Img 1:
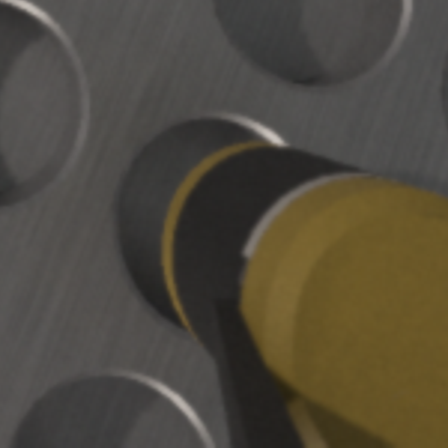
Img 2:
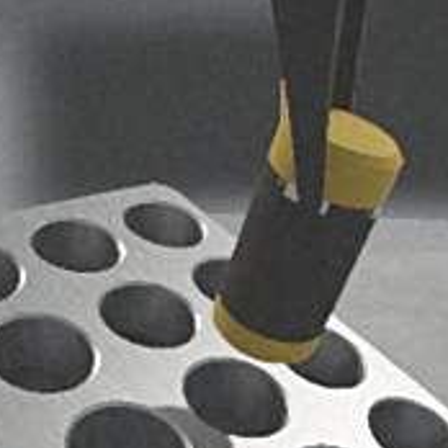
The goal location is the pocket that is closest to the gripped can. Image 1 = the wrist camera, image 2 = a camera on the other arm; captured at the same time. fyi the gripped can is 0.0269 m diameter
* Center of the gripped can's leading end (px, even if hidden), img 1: (264, 254)
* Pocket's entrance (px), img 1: (218, 227)
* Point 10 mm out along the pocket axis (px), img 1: (234, 237)
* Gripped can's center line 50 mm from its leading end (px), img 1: (398, 341)
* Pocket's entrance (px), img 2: (237, 395)
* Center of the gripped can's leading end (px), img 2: (262, 332)
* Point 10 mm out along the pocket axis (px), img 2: (249, 368)
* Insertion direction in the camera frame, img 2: [-0.34, 0.74, 0.57]
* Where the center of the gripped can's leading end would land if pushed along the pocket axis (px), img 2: (235, 397)
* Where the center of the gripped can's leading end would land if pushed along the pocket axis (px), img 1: (225, 229)

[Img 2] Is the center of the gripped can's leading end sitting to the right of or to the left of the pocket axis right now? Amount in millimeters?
0 mm

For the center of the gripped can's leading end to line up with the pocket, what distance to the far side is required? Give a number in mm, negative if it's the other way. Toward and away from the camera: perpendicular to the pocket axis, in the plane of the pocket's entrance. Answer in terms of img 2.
1

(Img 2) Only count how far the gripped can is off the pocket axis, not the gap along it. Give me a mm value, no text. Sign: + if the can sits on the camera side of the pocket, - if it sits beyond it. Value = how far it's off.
1

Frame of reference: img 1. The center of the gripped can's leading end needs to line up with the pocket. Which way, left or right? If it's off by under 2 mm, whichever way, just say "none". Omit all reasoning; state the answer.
none

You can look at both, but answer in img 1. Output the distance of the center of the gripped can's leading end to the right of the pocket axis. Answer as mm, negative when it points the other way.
1
